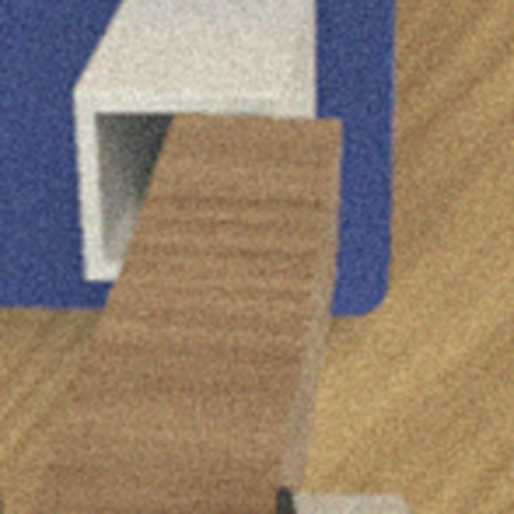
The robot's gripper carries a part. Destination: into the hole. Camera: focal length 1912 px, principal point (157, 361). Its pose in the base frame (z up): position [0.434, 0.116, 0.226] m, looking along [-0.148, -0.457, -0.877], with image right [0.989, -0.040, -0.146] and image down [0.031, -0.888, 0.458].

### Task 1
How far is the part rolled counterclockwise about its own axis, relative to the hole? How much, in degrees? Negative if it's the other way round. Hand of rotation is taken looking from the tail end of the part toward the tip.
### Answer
-2

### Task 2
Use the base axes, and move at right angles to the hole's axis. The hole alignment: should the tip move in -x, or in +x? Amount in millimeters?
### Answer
-x, 7.6 mm

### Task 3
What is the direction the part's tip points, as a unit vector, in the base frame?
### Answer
[0.00, 0.05, -1.00]

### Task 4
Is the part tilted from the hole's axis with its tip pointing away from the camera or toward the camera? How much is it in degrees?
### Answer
Toward, 3°

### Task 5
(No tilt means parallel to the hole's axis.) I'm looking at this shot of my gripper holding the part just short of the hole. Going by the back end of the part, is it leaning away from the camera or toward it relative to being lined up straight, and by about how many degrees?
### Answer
Away from the camera, 3°

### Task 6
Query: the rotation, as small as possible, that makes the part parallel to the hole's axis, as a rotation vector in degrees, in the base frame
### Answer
[-3, 0, 0]

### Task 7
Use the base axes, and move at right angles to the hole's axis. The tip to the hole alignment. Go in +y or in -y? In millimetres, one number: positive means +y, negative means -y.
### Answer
-0.3

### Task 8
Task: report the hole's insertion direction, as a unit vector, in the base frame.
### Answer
[0.00, 0.00, -1.00]

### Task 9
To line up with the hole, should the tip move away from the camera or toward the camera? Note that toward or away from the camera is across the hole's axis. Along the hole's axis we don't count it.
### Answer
Away

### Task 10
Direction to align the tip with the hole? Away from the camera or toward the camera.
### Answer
Away

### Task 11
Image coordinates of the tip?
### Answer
(257, 191)

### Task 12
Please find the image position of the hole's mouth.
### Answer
(180, 190)

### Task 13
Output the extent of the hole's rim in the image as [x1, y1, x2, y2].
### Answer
[94, 111, 263, 268]

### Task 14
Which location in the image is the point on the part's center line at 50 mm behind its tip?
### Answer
(186, 477)

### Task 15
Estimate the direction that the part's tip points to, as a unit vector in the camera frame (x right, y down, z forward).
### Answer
[0.15, -0.50, 0.85]

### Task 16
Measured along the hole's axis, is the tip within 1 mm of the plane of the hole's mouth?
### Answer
Yes

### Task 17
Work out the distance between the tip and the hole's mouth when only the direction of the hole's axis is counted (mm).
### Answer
0.5 mm

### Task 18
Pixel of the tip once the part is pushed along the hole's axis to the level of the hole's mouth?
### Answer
(257, 189)
